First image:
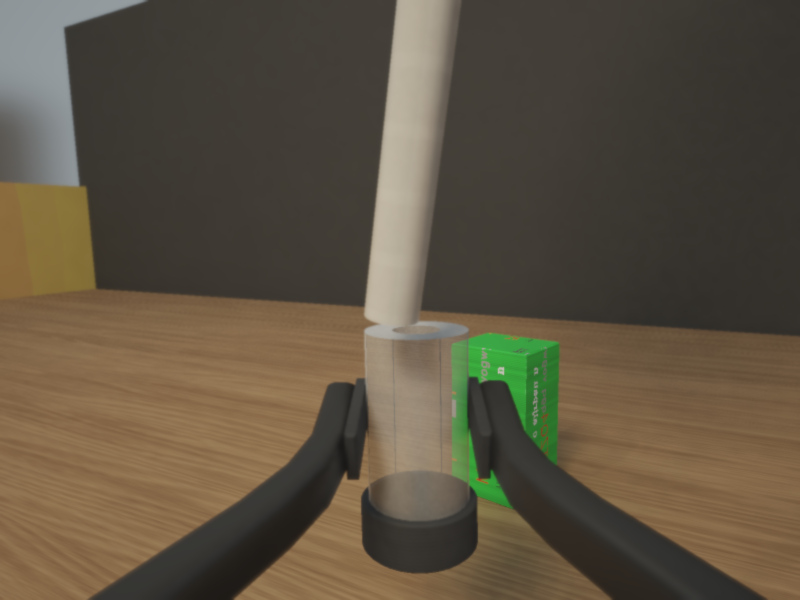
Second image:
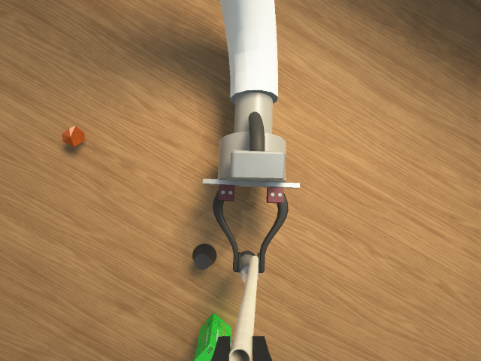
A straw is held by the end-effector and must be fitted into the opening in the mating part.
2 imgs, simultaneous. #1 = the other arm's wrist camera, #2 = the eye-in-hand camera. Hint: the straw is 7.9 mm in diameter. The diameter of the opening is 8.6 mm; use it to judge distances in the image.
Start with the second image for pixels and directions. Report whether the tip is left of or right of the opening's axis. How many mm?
right, 7.8 mm

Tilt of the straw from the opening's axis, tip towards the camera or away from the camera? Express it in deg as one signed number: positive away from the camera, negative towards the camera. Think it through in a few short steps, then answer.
Tip at [254, 259]
50 mm back along its center line: [252, 275]
If it were straight, that would be at [261, 285]
The difference has a component of 11.0 px towards the camera
At about 1.3 px/mm, that's 11.0 / 1.3 = 8.5 mm
Its back end leans asin(8.5 / 50) = 10° that way, so its tip points away from the camera
Answer: 10

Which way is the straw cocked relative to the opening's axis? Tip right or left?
right

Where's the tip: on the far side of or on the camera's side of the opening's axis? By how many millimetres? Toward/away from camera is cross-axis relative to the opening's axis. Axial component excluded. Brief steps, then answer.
The second image: tip at [254, 259], opening at [249, 274]
The first image: tip at [391, 317], opening at [416, 329]
Let g be the gap along the axis, d the offset away from the second image's camera, and s the offset to the right in the second image
s ≈ 7.8 mm
In the second image it looks -12.5 mm out along the axis: 0.42 g + 0.91 d - 0.03 s = -12.5
In the first image it looks 1.9 mm out along the axis: 0.98 g + 0.17 d - 0.04 s = 1.9
Solving: g = 5.0 mm, d = -15.8 mm
Answer: camera's side, 15.8 mm
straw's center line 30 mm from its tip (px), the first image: [417, 99]
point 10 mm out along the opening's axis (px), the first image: [415, 273]
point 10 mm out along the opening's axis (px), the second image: [250, 279]
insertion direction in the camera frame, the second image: [-0.04, -0.04, 1.00]
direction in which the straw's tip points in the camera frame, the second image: [0.10, 0.11, 0.99]
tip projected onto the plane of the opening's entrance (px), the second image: [254, 257]
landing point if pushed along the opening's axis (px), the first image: [392, 350]

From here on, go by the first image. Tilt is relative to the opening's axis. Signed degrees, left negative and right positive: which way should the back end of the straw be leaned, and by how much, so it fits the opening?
-8°

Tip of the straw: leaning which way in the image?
Left
